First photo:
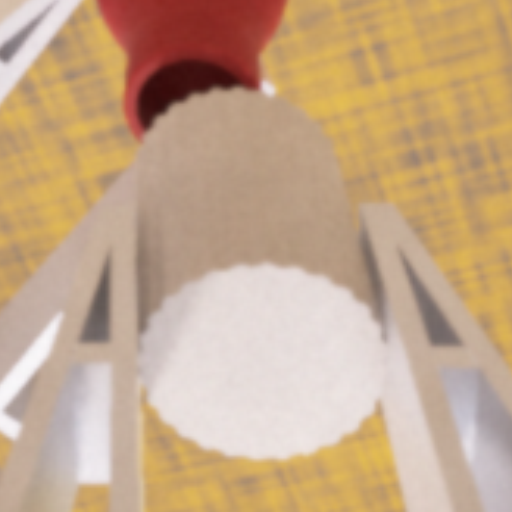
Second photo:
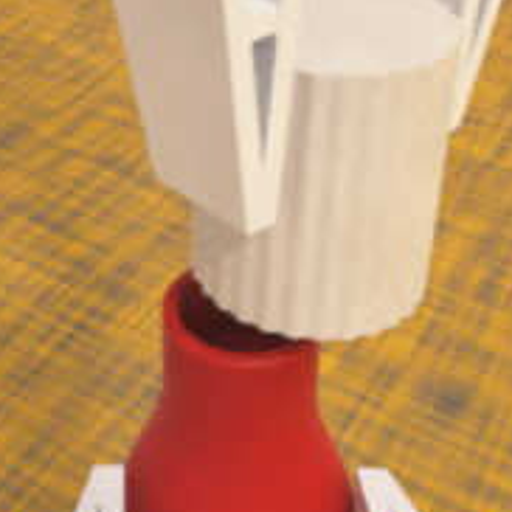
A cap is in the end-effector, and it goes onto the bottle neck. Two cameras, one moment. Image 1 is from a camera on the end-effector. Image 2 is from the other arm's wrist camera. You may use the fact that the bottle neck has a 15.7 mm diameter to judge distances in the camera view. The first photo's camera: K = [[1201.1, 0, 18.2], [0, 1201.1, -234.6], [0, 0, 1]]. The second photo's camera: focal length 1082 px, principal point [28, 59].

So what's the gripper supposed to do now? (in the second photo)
Swing the cap's back end 2.3° toward the viewer, pivoting on its leading end. Move the cap 6.0 mm to the left. Then push it straight on.
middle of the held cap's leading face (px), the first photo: [234, 174]
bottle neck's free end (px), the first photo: [193, 108]
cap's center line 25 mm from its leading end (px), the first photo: [261, 357]
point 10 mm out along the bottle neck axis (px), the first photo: [194, 166]
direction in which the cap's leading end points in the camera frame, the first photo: [0.08, -0.33, 0.94]
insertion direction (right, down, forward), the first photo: [0.12, -0.34, 0.93]
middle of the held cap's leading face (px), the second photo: [305, 264]
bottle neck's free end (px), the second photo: [240, 307]
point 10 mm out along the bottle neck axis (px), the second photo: [242, 226]
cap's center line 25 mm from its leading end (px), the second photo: [326, 27]
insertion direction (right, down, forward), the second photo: [0.07, 0.88, 0.47]
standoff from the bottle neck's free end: 5.7 mm
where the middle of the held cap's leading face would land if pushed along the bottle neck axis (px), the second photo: [302, 310]
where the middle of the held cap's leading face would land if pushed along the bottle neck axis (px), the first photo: [232, 141]
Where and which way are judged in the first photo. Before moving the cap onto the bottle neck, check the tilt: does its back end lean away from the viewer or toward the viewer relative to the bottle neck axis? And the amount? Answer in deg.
toward, 0.5°
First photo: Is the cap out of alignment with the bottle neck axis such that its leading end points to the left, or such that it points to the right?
left
